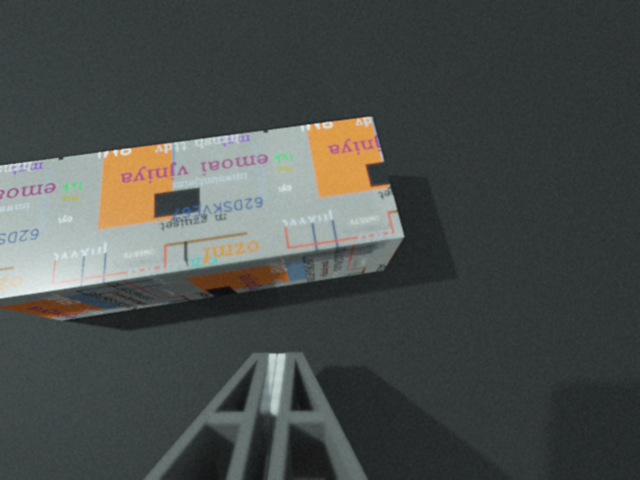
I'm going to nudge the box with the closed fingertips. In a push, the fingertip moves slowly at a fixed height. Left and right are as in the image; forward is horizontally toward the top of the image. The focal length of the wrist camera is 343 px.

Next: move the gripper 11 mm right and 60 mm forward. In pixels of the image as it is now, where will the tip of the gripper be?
[326, 160]

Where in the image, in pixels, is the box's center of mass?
[209, 223]

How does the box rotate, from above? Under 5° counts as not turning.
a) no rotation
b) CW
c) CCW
c

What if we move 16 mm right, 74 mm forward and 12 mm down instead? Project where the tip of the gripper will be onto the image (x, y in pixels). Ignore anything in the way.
[337, 146]

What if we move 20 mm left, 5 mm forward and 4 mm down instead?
[204, 353]
